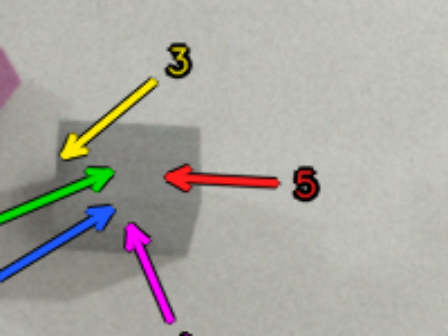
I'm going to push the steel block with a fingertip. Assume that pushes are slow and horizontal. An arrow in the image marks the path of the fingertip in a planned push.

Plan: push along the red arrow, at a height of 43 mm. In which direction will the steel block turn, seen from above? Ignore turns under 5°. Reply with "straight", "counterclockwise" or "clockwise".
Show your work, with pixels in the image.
The push goes from [275, 183] to [169, 177].
In the image, it goes mostly left.
The center of mass is at [124, 189]. Projected to the push's height, it's at [126, 175].
The push's line passes through the center of mass.
Pushing left, through the center of mass, slides it with almost no turn.
Answer: straight
